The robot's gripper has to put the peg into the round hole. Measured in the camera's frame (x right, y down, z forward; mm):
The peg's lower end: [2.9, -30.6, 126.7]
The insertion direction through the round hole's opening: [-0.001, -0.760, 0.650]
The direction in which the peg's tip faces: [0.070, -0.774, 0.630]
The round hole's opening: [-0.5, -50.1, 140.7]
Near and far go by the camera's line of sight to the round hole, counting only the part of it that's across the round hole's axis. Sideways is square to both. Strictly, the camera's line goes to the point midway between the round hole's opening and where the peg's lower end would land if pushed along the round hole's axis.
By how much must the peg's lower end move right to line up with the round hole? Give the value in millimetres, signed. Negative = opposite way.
-3.4
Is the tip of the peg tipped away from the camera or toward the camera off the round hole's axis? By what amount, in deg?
Toward, 1°
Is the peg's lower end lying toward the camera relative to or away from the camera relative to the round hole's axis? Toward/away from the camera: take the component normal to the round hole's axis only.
Away
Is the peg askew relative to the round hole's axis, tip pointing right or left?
Right
